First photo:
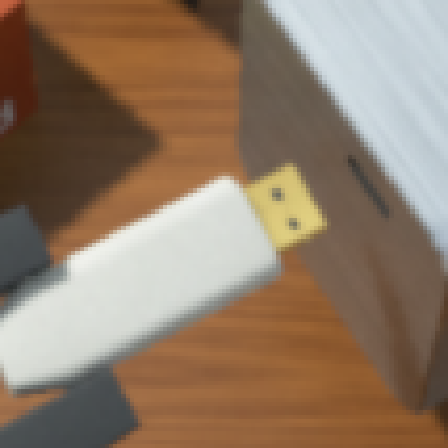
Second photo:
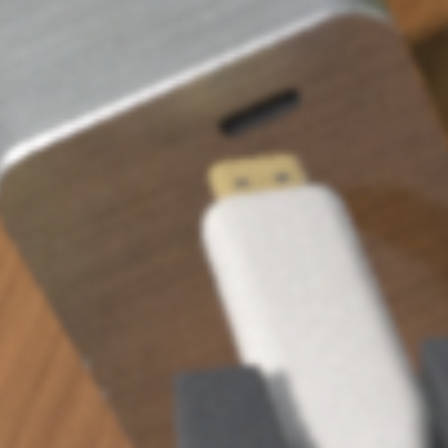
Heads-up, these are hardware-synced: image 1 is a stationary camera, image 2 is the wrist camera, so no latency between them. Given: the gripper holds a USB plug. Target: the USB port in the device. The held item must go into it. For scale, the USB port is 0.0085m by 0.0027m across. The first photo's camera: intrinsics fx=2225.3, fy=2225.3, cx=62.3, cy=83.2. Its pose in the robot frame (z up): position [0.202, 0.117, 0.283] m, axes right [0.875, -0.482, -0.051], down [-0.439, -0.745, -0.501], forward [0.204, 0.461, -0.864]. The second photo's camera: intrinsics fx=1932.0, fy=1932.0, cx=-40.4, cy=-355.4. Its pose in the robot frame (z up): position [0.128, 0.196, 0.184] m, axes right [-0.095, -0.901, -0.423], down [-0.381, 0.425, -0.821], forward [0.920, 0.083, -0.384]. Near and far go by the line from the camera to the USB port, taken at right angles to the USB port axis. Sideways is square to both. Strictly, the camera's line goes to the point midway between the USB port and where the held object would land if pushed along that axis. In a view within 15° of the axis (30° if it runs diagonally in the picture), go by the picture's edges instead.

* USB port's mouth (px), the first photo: [368, 187]
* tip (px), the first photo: [309, 197]
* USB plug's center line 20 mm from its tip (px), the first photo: [150, 281]
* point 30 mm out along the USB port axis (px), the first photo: [129, 314]
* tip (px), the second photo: [253, 168]
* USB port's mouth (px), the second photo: [259, 113]
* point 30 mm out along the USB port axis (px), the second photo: [348, 339]
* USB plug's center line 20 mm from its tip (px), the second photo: [310, 321]
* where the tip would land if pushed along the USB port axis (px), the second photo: [238, 128]
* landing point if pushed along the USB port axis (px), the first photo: [355, 172]

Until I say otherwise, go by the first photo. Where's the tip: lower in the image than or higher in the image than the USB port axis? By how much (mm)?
2.1 mm higher

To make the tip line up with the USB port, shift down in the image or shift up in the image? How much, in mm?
2.1 mm down

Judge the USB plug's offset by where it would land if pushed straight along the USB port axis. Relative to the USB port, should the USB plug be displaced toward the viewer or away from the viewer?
Toward the viewer

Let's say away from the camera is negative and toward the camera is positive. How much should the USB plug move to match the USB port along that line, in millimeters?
+1.5 mm

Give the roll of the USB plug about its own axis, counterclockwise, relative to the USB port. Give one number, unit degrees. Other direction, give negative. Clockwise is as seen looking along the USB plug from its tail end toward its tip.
-20

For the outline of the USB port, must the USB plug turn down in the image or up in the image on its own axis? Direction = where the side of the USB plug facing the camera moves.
up
